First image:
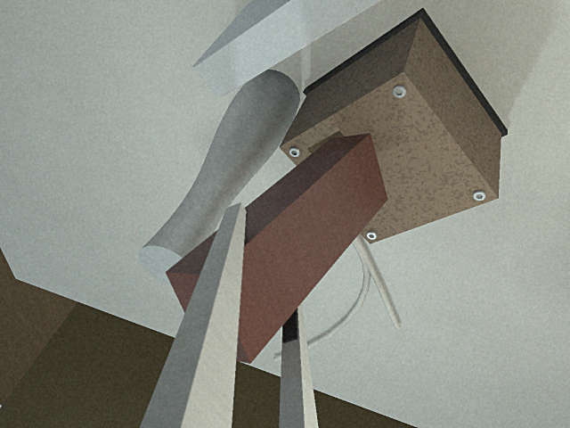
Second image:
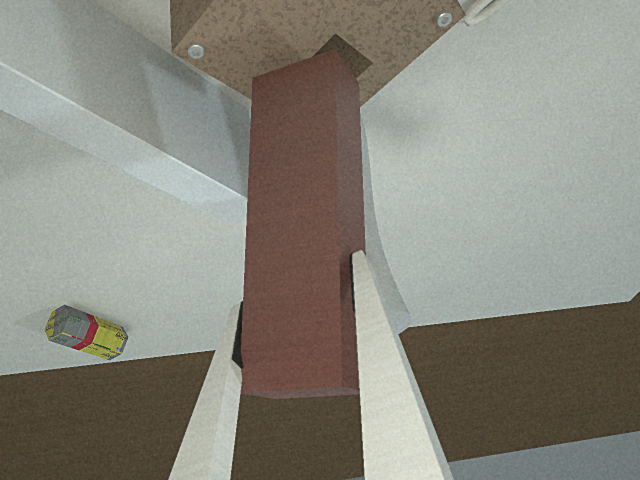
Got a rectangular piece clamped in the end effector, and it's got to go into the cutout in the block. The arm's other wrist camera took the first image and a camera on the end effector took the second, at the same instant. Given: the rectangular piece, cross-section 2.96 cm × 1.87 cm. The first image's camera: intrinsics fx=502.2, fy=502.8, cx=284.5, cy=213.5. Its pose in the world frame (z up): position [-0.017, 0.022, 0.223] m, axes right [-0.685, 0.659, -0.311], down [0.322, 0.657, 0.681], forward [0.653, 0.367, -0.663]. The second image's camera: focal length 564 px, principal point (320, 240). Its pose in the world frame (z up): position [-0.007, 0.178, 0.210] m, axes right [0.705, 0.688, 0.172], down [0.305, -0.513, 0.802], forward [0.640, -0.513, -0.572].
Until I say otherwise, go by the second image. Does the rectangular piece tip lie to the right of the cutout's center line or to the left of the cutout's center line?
Left

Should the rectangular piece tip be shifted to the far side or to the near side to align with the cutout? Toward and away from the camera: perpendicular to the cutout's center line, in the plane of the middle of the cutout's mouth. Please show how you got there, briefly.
The second image: leading end at (306, 80), cutout at (324, 78)
The first image: leading end at (359, 168), cutout at (343, 163)
Let g be the gap along the axis, d the offset away from the second image's camera, and s the offset to the right in the second image
s ≈ -6.1 mm
In the second image it looks -0.9 mm out along the axis: 0.64 g + 0.77 d + 0.02 s = -0.9
In the first image it looks 6.7 mm across the axis (right is positive): -0.93 d + 0.35 s = 6.7
Solving: g = 10.2 mm, d = -9.5 mm
Answer: Far side

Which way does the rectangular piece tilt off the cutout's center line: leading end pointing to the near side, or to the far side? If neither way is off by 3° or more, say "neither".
Near side

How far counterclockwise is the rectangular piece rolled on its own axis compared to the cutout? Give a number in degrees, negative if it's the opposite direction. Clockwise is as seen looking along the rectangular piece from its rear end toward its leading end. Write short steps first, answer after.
Across its leading end, its midline runs from (267, 92) to (347, 66)
Matched to the cutout, that would run from (276, 99) to (339, 59)
So it's rolled about 18° clockwise
Answer: -18

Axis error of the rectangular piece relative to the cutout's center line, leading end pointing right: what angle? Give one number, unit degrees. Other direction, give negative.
12
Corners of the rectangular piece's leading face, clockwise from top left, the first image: (330, 138), (370, 132), (388, 199), (349, 201)
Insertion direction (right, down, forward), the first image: [0.31, -0.68, 0.66]
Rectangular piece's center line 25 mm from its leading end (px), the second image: (306, 147)
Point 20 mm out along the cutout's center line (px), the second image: (334, 116)
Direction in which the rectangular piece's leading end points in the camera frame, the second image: [-0.01, -0.93, 0.36]
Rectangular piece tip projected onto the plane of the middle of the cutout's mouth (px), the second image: (301, 61)
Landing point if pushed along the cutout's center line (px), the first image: (364, 154)
